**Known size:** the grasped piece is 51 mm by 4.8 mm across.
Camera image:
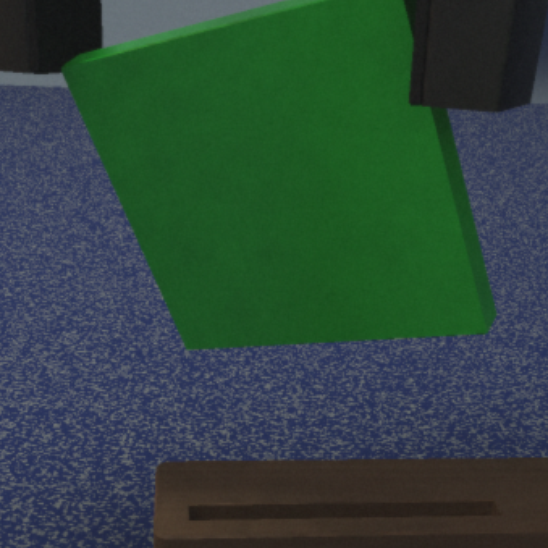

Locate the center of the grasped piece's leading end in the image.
(330, 334)

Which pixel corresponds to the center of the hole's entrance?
(345, 509)

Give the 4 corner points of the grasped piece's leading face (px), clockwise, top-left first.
(200, 334), (497, 315), (487, 334), (187, 350)

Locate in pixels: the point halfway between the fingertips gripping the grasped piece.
(236, 85)

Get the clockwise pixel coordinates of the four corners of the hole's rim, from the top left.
(188, 504), (493, 499), (502, 514), (189, 519)

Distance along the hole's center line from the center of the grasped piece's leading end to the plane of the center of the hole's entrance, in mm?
30 mm

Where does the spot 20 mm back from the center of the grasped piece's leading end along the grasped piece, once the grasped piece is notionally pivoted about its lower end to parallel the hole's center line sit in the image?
(337, 200)

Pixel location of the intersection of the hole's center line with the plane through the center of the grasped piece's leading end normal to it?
(358, 332)

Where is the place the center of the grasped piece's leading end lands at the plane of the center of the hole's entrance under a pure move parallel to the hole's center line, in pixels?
(320, 512)

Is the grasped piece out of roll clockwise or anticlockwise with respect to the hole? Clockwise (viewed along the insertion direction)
Clockwise

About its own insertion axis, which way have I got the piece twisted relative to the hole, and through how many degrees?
Clockwise, through 33 degrees.

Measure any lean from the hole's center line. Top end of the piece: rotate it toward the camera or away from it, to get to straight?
Away

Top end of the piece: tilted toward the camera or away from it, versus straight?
Toward

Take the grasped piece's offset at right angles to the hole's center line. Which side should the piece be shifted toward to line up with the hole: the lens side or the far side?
the far side

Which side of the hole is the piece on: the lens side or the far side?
the lens side

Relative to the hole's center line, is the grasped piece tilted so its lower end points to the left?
No

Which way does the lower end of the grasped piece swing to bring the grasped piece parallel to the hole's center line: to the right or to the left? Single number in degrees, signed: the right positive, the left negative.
-20
